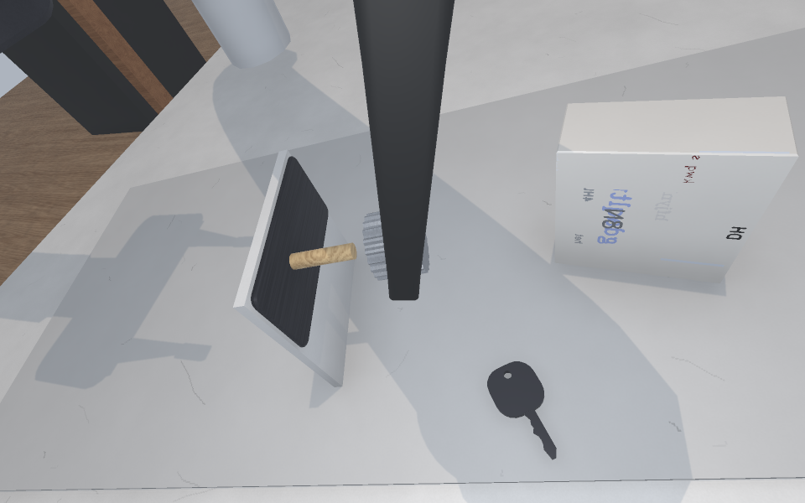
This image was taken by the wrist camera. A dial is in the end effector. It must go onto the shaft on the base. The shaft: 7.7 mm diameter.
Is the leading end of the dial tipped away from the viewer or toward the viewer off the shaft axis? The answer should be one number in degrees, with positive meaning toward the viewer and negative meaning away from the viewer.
+1
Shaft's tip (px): (353, 251)
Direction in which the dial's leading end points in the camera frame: [-0.96, 0.17, 0.22]
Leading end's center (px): (374, 247)
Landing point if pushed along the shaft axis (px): (322, 256)
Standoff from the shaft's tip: 20.5 mm

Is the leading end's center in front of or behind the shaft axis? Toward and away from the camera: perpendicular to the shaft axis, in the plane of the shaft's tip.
In front

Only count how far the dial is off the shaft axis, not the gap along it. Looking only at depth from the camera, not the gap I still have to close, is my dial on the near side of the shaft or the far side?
It's on the near side.
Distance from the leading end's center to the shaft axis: 34.5 mm
